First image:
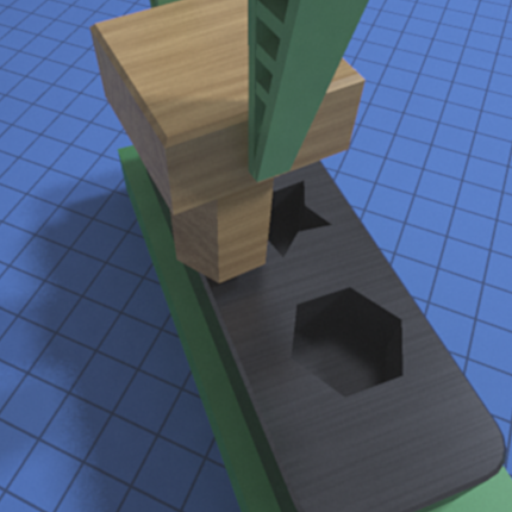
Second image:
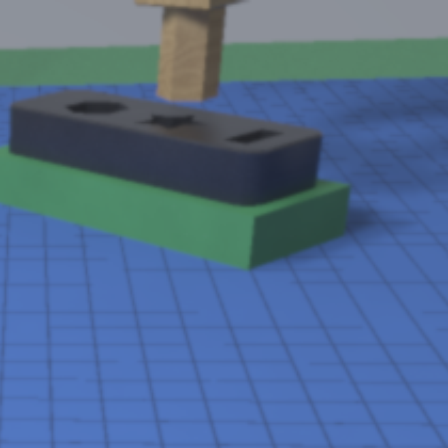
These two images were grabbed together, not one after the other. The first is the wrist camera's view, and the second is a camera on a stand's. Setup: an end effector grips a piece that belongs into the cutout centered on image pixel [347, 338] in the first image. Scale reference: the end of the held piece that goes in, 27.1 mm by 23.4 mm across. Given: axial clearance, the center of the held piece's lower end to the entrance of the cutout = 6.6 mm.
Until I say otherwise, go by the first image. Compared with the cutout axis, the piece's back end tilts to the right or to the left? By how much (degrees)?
0°
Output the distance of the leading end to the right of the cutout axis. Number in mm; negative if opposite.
-36
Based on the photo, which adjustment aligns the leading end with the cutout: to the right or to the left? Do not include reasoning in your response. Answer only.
Right
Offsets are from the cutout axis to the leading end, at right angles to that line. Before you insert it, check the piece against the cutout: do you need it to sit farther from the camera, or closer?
Closer
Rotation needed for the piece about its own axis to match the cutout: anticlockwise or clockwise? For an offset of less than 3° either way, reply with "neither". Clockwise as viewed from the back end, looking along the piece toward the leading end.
Clockwise
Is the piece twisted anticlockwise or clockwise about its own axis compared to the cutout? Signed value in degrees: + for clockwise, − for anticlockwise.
-6
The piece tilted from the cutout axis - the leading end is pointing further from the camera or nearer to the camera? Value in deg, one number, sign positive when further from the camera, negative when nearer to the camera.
0
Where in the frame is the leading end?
(222, 241)
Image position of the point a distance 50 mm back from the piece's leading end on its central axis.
(220, 86)
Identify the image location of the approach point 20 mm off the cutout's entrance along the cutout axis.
(364, 297)
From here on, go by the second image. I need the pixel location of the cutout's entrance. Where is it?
(96, 107)
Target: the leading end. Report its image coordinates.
(187, 95)
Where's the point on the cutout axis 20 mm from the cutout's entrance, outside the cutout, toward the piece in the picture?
(99, 63)
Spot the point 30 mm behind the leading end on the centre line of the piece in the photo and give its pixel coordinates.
(192, 26)
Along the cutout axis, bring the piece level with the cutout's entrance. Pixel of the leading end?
(186, 110)
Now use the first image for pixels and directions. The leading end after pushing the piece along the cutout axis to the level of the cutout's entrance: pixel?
(222, 255)
